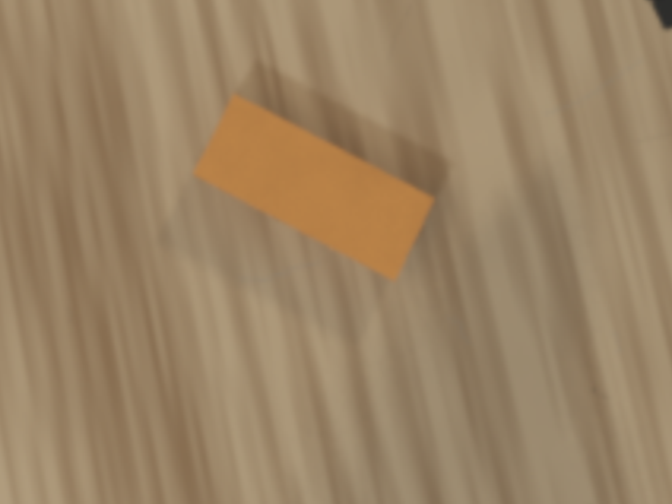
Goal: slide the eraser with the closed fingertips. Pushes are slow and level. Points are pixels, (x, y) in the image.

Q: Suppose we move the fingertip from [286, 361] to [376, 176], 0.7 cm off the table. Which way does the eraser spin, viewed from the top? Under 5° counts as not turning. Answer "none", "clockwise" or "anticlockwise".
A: anticlockwise
